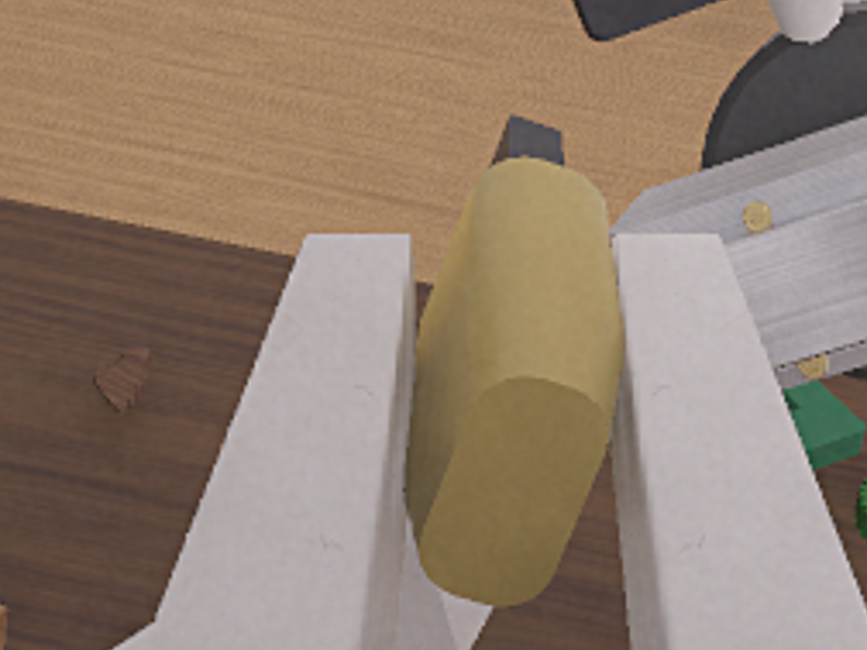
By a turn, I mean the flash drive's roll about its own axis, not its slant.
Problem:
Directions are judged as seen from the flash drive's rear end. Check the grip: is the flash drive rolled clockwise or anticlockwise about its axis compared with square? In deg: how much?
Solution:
Clockwise, 20 degrees
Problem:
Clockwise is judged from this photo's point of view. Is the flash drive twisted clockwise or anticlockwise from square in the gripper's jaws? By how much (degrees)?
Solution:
Clockwise, 20 degrees
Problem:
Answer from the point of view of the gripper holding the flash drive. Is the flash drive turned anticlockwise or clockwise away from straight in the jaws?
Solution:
Clockwise
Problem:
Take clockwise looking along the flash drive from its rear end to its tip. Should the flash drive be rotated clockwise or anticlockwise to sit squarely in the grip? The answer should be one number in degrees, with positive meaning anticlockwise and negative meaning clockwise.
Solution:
20
